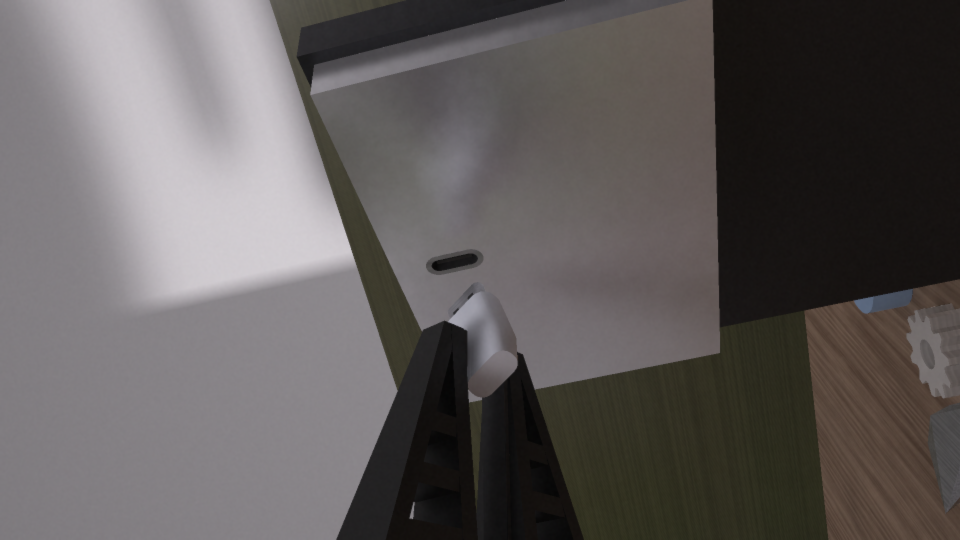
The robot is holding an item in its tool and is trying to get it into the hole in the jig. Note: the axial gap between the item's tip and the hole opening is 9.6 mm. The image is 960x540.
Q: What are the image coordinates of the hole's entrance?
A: (454, 262)

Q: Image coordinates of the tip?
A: (465, 299)

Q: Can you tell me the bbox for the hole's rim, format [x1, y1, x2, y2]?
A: [431, 253, 477, 270]

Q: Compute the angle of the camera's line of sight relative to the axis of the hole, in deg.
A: 46°

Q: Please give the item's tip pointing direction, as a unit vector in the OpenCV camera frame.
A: [-0.17, -0.38, 0.91]

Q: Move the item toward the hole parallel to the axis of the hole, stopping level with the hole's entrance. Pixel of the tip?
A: (462, 260)

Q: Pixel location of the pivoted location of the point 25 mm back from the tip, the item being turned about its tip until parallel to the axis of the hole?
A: (475, 422)

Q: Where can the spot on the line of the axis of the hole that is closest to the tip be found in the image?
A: (457, 301)

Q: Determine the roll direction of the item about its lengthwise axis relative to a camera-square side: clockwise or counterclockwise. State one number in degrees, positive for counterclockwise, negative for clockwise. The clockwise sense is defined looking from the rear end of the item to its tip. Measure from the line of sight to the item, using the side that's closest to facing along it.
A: +29

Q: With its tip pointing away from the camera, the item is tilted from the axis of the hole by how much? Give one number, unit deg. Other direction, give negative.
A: +23

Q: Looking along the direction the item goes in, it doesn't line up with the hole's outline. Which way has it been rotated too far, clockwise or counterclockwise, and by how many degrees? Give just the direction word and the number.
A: counterclockwise 31

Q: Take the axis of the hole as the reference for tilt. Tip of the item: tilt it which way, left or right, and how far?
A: 7° to the right

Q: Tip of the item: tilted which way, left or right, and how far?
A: 7° to the left

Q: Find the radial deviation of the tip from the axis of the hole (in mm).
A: 1.4 mm
